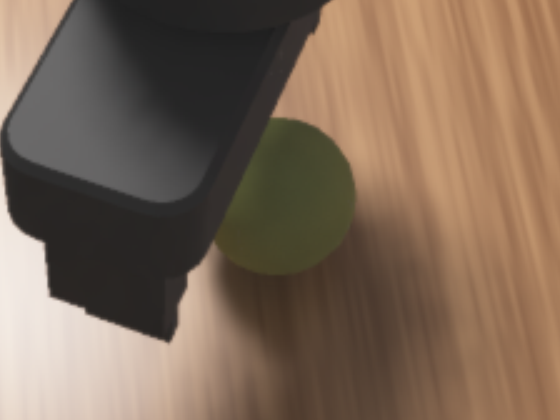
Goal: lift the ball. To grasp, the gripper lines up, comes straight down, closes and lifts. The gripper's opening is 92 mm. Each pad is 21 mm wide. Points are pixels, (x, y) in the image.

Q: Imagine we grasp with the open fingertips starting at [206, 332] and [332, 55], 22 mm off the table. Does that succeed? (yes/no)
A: yes
